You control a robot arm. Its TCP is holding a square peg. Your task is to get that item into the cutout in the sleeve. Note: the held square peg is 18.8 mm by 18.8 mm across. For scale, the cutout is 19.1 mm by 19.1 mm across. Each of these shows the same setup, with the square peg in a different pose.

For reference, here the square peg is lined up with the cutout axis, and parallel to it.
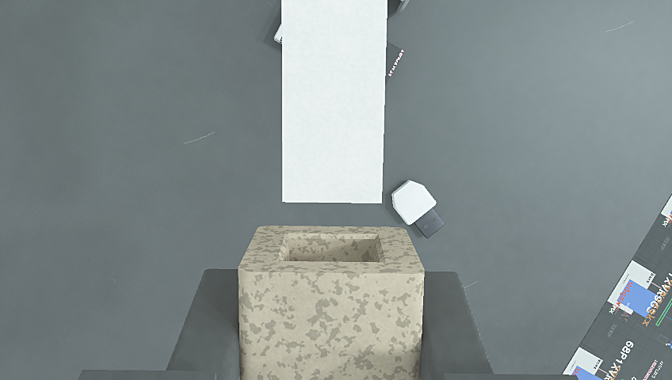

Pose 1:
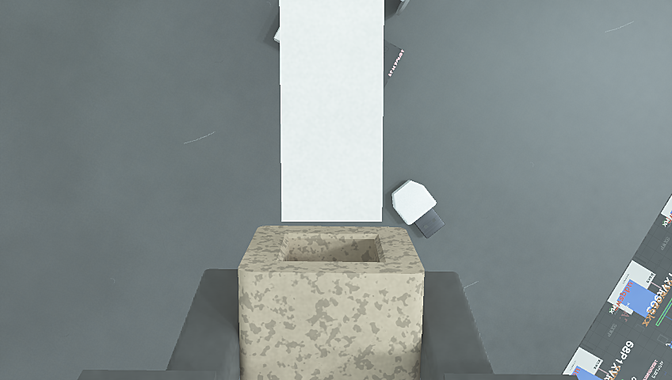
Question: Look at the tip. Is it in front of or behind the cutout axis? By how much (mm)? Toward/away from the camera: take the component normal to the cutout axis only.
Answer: in front, 2 mm
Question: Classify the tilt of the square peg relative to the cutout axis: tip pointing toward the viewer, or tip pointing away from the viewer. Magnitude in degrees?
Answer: toward, 4°
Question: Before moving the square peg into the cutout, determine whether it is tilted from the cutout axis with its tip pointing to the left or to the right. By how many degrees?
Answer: right, 1°
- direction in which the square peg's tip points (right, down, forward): [0.00, 0.99, 0.11]
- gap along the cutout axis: 7 mm

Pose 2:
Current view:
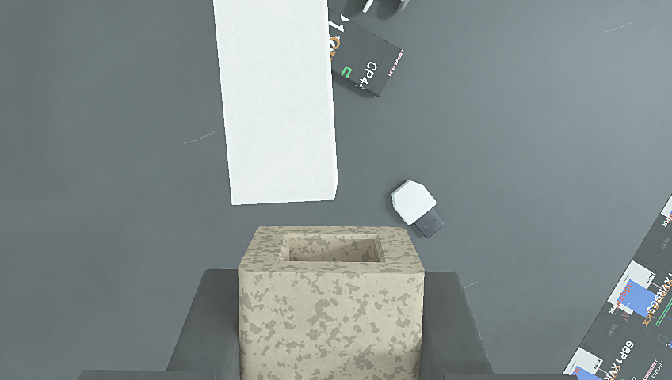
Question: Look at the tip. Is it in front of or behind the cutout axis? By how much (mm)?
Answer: in front, 4 mm
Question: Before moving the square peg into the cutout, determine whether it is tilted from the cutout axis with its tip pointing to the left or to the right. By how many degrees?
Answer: right, 4°
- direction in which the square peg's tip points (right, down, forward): [0.06, 0.98, 0.19]
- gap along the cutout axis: 12 mm

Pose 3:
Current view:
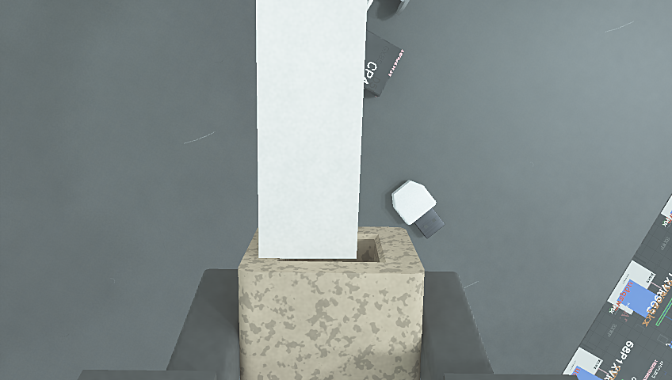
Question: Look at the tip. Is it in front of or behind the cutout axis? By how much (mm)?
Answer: 0 mm
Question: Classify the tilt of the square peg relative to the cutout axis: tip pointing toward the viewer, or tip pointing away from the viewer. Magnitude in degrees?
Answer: away, 7°
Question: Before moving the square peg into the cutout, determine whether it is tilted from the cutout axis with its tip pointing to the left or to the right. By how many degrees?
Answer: left, 1°
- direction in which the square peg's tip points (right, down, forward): [-0.03, 0.95, 0.31]
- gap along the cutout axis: 1 mm

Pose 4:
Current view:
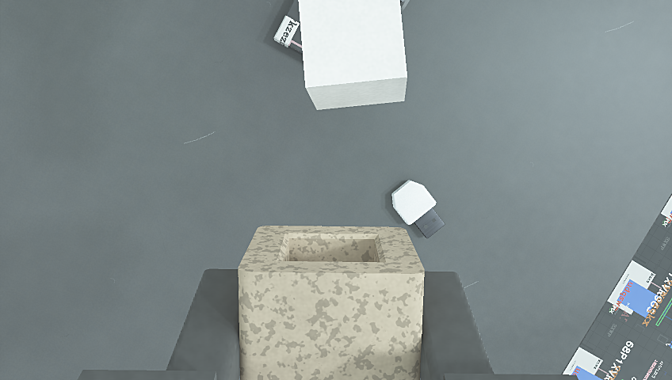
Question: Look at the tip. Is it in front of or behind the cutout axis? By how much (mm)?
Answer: behind, 1 mm
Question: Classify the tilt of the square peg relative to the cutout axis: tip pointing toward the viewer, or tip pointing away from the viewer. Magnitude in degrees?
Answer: toward, 16°
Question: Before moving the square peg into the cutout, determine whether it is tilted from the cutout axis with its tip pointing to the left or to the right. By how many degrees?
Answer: right, 6°
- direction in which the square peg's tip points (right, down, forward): [0.08, 0.99, -0.10]
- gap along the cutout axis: 31 mm

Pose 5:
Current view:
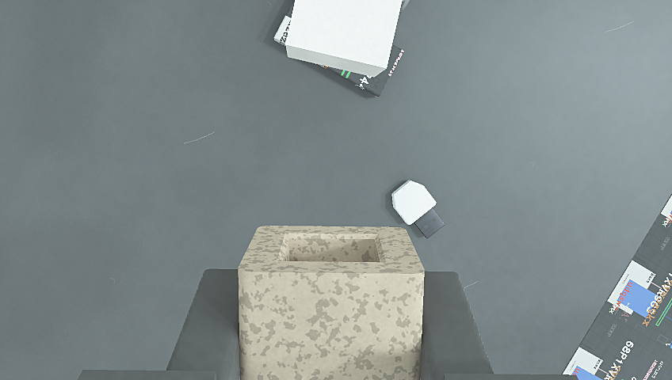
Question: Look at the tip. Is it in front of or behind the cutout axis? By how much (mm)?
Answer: 0 mm
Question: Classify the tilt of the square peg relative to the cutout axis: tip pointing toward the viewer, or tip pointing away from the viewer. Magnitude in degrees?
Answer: toward, 6°
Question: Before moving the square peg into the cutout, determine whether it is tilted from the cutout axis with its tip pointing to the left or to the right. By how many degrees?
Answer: left, 12°
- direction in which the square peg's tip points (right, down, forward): [-0.22, 0.97, 0.08]
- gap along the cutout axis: 38 mm

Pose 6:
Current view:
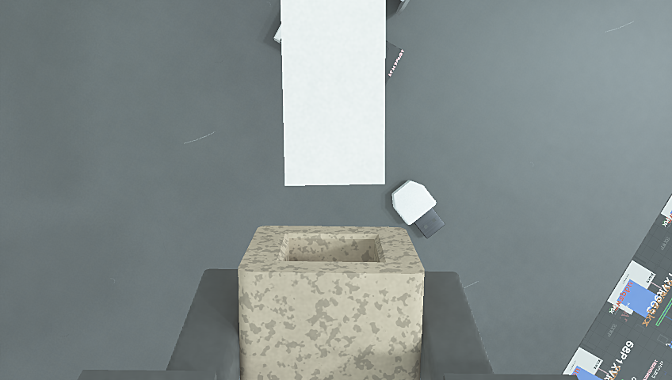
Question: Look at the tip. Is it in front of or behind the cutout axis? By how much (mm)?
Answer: 0 mm
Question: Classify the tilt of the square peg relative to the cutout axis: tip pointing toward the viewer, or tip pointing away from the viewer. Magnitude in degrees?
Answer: toward, 1°
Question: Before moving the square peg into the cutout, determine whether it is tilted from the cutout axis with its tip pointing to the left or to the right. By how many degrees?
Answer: right, 1°
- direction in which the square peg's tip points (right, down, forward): [0.01, 0.98, 0.18]
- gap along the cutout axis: 15 mm

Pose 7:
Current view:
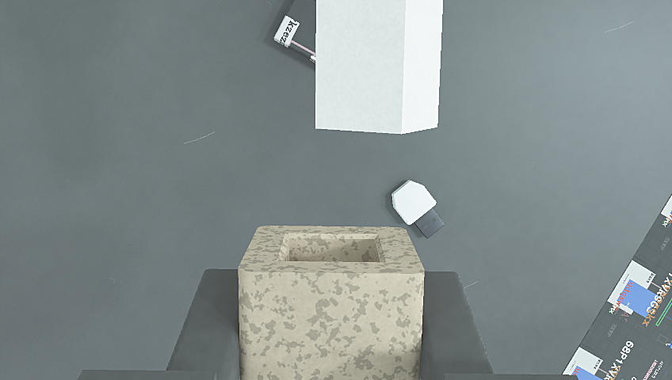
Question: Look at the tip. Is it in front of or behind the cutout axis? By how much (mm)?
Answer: behind, 4 mm
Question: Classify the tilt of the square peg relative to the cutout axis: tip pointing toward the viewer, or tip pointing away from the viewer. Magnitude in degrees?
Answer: 0°
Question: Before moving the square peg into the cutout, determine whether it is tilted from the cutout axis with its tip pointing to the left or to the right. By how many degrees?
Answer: 0°
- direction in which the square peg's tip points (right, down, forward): [-0.01, 0.98, 0.19]
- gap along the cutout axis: 25 mm
